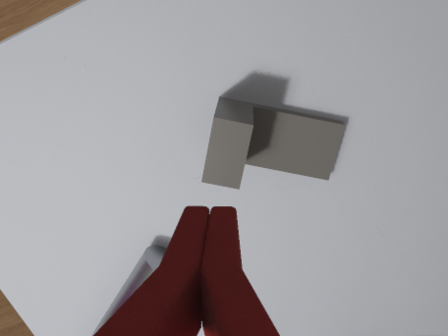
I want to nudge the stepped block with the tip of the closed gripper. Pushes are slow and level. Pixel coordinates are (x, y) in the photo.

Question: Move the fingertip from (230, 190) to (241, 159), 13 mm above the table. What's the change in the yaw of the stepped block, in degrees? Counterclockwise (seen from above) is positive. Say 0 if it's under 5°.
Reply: 0

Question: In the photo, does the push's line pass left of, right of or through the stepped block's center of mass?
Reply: Through it

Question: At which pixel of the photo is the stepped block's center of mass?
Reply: (250, 140)

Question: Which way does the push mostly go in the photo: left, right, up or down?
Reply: up
